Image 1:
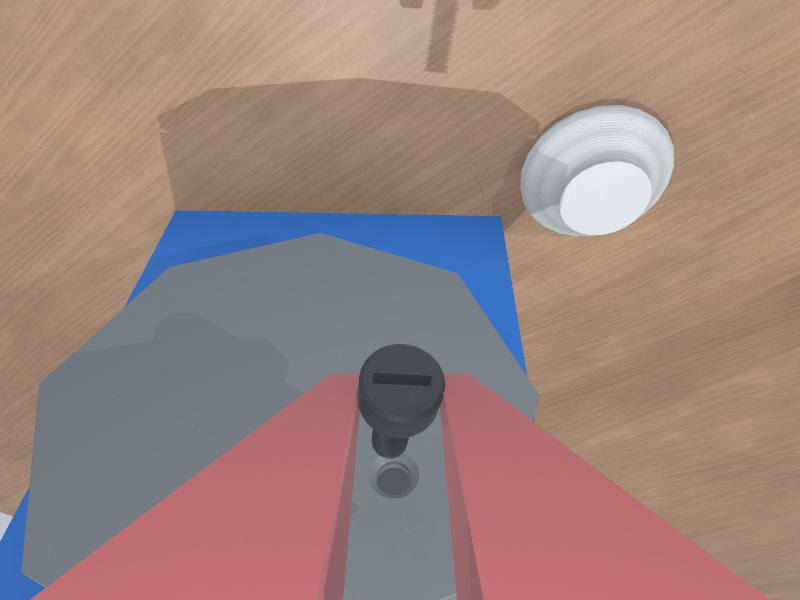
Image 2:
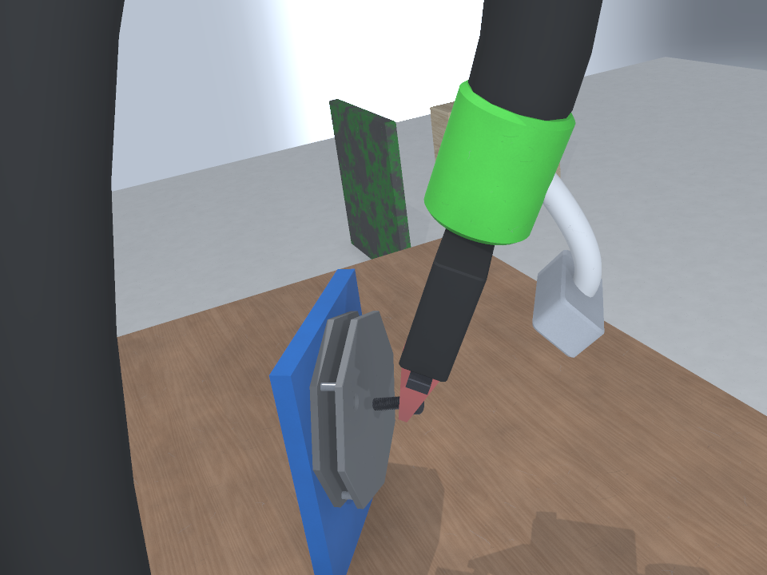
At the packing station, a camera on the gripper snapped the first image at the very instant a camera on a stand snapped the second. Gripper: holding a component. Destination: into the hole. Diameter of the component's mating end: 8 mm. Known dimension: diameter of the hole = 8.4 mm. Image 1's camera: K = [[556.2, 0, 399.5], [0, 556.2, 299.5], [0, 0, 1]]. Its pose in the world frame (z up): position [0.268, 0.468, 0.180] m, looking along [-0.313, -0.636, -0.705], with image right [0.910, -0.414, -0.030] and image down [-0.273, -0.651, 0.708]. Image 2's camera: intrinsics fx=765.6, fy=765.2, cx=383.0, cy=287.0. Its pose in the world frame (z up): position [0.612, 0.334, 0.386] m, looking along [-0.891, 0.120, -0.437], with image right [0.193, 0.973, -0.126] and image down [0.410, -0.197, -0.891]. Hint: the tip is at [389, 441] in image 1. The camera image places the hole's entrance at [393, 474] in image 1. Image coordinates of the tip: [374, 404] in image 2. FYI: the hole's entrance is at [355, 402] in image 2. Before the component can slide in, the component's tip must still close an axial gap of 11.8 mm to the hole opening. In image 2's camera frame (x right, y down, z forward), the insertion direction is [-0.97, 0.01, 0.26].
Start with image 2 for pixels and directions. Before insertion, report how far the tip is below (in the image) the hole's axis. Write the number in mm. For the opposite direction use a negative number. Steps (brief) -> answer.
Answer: Tip at [374, 404], hole at [355, 402]
Gap along the axis ≈ 11.8 mm
Pushed straight in, it lands at [356, 403]
Its miss has a component of 1.1 px toward the bottom of the picture
Scale that way ≈ 1.63 px/mm
Offset = 1.1 / 1.63 = 0.7 mm
Answer: 0.7
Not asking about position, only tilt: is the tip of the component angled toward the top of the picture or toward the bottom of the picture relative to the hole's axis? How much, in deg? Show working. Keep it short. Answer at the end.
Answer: Tip at [374, 404]
10 mm back along its center line: [389, 403]
If it were straight, that would be at [390, 404]
The difference has a component of 1.4 px toward the top of the picture
At about 1.65 px/mm, that's 1.4 / 1.65 = 0.8 mm
Its tail end leans asin(0.8 / 10) = 5° that way, so its tip points toward the bottom of the picture
Answer: Down, 5°
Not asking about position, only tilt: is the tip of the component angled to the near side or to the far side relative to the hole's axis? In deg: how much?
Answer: Far side, 11°
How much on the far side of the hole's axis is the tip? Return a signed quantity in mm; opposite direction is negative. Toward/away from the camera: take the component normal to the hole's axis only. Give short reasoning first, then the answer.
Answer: Image 2: tip at [374, 404], hole at [355, 402]
Image 1: tip at [389, 441], hole at [393, 474]
Let g be the gap along the axis, d the offset away from image 2's camera, and s the offset downward in image 2
s ≈ 0.6 mm
In image 2 it looks 11.8 mm out along the axis: 0.96 g + 0.29 d = 11.8
In image 1 it looks -0.9 mm across the axis (right is positive): -0.78 d + 0.63 s = -0.9
Solving: g = 11.8 mm, d = 1.6 mm
Answer: 1.6
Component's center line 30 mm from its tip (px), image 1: [402, 380]
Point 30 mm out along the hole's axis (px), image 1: [392, 399]
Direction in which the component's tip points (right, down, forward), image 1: [-0.09, 0.56, 0.82]
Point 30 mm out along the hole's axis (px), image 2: [403, 404]
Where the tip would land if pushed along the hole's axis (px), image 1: [389, 468]
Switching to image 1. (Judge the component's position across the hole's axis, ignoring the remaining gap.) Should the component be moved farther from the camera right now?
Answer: No
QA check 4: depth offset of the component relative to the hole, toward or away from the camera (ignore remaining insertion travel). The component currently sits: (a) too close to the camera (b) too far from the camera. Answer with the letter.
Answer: b
